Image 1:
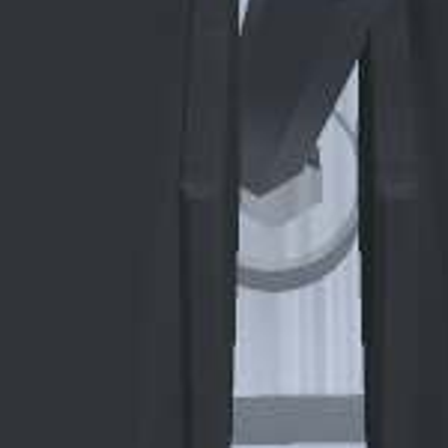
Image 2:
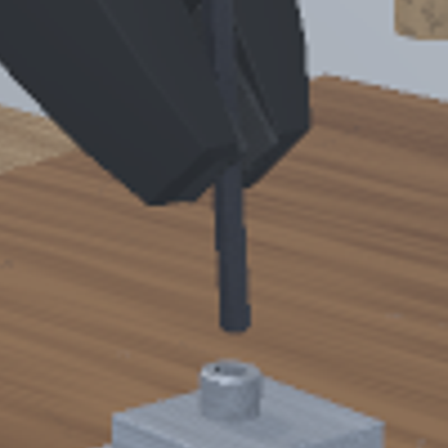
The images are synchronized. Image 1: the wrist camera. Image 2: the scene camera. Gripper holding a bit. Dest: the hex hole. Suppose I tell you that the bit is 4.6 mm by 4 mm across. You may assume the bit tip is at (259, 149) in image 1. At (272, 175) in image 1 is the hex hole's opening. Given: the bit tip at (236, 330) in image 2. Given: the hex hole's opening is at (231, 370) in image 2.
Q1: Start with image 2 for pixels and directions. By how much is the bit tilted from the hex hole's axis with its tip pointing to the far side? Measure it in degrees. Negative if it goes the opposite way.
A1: -1
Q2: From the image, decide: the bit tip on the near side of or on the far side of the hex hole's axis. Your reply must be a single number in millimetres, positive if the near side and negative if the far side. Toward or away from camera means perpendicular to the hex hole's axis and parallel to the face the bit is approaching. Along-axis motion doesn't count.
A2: 0
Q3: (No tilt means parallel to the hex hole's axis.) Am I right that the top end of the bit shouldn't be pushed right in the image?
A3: No
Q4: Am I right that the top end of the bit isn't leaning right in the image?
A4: Yes
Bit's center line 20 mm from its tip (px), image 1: (283, 83)
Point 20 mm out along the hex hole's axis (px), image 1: (269, 77)
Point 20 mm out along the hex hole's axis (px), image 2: (237, 240)
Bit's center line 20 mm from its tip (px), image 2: (228, 199)
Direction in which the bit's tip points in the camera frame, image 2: [0.06, 0.98, 0.19]
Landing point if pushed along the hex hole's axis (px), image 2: (234, 369)
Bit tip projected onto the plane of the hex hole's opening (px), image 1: (260, 176)
